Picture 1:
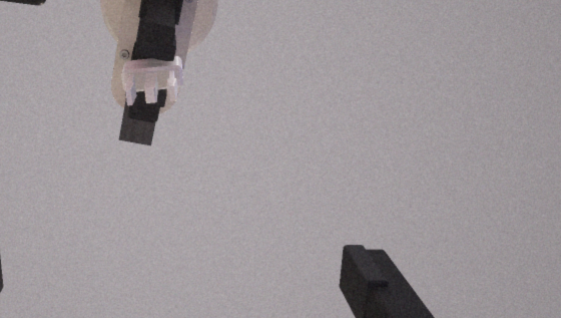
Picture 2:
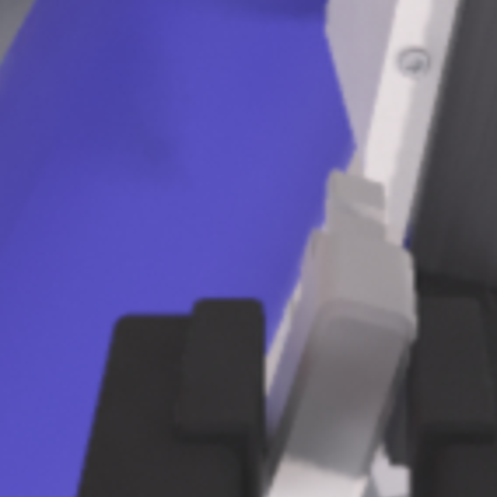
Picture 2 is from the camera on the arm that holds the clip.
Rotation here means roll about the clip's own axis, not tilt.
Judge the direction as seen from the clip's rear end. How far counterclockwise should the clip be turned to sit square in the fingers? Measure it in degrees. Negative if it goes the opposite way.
17
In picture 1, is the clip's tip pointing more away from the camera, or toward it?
Toward
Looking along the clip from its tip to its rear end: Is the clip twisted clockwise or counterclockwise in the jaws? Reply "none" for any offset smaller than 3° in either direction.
Counterclockwise
